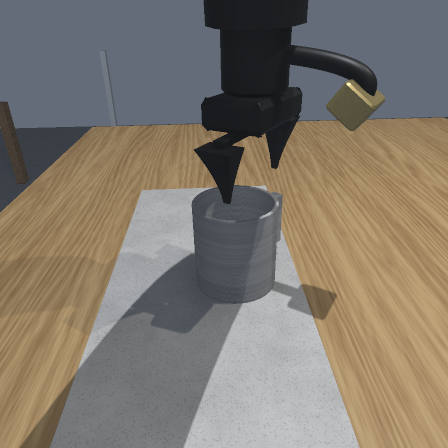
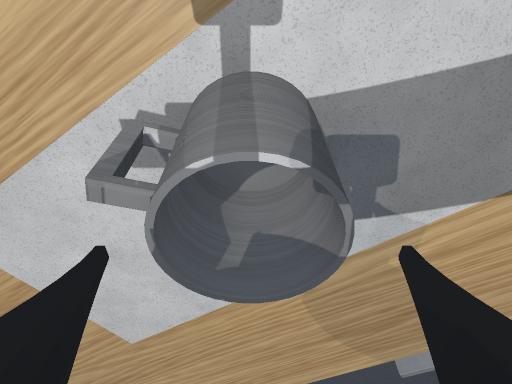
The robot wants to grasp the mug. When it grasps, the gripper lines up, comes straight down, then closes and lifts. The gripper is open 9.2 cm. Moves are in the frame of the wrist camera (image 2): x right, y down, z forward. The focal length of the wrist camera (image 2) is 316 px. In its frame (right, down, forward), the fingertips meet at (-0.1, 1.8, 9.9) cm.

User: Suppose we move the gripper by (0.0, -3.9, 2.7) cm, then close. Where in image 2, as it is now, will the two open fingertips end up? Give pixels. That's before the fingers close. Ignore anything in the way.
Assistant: (140, 140) and (370, 140)

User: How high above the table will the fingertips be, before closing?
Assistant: 7.1 cm

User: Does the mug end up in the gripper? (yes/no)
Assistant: no
